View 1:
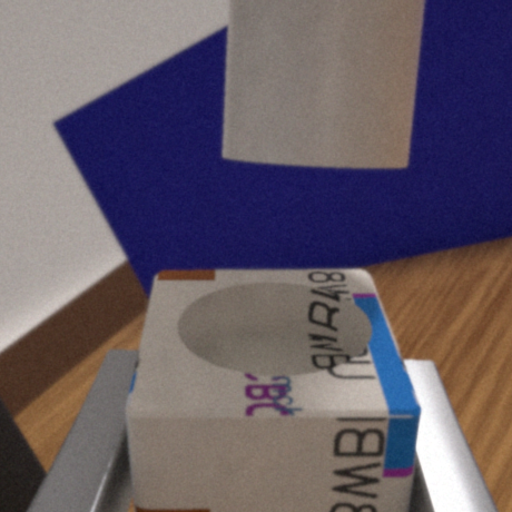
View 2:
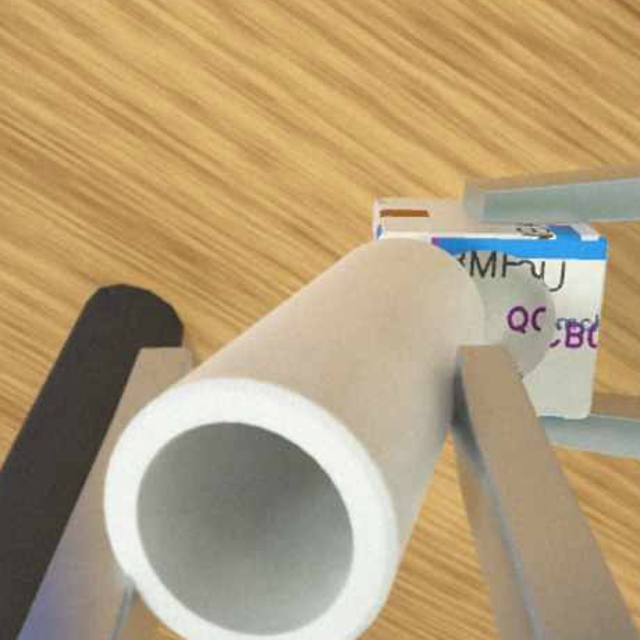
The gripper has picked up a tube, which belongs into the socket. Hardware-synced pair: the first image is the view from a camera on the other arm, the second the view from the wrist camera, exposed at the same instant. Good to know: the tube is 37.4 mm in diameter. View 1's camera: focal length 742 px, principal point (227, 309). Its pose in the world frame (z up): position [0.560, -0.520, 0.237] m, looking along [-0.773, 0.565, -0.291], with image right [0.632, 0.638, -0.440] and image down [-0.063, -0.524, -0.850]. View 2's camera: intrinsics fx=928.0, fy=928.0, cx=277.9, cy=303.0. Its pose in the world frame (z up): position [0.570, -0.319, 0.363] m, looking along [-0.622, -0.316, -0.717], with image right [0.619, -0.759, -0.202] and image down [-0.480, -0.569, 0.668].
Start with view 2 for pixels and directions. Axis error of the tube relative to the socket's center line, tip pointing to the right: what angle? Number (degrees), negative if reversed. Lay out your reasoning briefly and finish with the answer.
Tip at (399, 319)
50 mm back along its center line: (348, 388)
If it were straight, that would be at (413, 407)
The difference has a component of 57.0 px to the left
At about 5.76 px/mm, that's 57.0 / 5.76 = 9.9 mm
Its rear end leans asin(9.9 / 50) = 11° that way, so its tip points to the right
So: 11

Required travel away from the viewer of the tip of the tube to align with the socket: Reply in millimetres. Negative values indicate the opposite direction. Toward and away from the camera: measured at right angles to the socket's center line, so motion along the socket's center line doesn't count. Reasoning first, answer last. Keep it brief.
View 2: tip at (399, 319), socket at (479, 323)
View 1: tip at (313, 161), socket at (274, 323)
Let g be the gap along the axis, d the offset away from view 2's camera, and s the offset to the right in view 2
s ≈ -17.7 mm
In view 2 it looks -7.3 mm out along the axis: 0.33 g + 0.94 d + 0.11 s = -7.3
In view 1 it looks 33.4 mm out along the axis: 0.88 g - 0.18 d - 0.44 s = 33.4
Solving: g = 26.1 mm, d = -14.8 mm
So: 14.8

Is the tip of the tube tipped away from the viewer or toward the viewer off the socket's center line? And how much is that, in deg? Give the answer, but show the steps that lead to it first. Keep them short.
Tip at (399, 319)
50 mm back along its center line: (348, 388)
If it were straight, that would be at (413, 407)
The difference has a component of 32.5 px toward the viewer
At about 5.39 px/mm, that's 32.5 / 5.39 = 6.0 mm
Its rear end leans asin(6.0 / 50) = 7° that way, so its tip points away from the viewer
So: 7° away

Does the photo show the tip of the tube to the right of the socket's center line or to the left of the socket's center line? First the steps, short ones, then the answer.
Tip at (399, 319), socket at (479, 323)
Gap along the axis ≈ 26.1 mm
Pushed straight in, it lands at (394, 287)
Its miss has a component of 71.2 px to the left
Scale that way ≈ 4.03 px/mm
Offset = 71.2 / 4.03 = 17.7 mm
So: left
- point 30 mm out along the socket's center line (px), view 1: (277, 174)
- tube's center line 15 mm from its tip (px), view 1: (319, 84)
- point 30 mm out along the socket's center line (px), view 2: (496, 364)
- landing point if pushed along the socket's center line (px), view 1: (308, 276)
